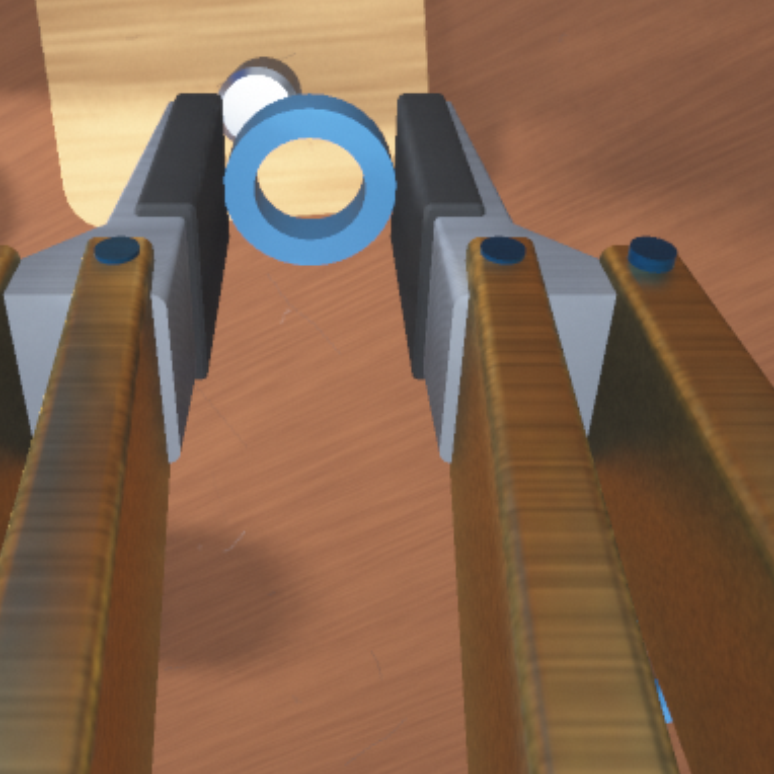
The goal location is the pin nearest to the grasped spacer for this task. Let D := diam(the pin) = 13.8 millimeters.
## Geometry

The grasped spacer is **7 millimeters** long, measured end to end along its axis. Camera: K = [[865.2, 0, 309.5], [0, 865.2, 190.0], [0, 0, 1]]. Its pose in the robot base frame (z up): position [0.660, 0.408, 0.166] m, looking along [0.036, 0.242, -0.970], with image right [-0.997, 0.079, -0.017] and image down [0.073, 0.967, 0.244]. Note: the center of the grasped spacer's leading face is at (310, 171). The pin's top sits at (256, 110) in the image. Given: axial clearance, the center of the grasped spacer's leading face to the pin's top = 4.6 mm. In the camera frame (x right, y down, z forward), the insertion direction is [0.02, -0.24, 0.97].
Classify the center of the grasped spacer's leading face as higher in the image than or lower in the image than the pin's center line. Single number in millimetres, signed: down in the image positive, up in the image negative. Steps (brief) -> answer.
Leading end at (310, 171), pin at (256, 110)
Gap along the axis ≈ 4.6 mm
Pushed straight on, it lands at (310, 165)
Its miss has a component of 54.8 px down in the image
Scale that way ≈ 6.03 px/mm
Offset = 54.8 / 6.03 = 9.1 mm
Answer: 9.1
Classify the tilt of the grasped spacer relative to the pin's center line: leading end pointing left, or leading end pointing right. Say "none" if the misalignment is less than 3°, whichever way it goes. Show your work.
Leading end at (310, 171)
10 mm back along its center line: (309, 198)
If it were straight, that would be at (309, 186)
The difference has a component of 0.3 px right
At about 6.73 px/mm, that's 0.3 / 6.73 = 0.0 mm
Its tail end leans asin(0.0 / 10) = 0° that way
Answer: none
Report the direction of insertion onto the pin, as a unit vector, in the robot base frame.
[0.00, 0.00, -1.00]
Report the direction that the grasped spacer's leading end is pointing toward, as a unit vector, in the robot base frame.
[-0.01, -0.18, -0.98]
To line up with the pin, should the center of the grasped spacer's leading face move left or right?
left
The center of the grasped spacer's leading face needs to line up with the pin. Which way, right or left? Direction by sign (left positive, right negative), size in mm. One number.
8.8
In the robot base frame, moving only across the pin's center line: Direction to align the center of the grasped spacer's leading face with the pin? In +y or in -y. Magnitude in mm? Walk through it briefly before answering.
Move right ≈ -8.8 mm, along [-1.00, 0.08, 0.00]
Move down in the image ≈ -9.1 mm, along [0.08, 1.00, 0.00]
y: -8.8 × 0.08 + -9.1 × 1.0 = -9.8 mm
Answer: -y, 9.8 mm
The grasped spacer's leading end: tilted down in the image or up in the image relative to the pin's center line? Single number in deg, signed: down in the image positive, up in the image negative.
-10
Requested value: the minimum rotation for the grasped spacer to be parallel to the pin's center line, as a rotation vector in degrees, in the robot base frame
[10, -1, 0]
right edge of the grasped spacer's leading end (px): (392, 171)
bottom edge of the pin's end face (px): (257, 144)
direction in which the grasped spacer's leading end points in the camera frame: [0.01, -0.41, 0.91]
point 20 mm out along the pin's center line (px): (245, 132)
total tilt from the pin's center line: 10°
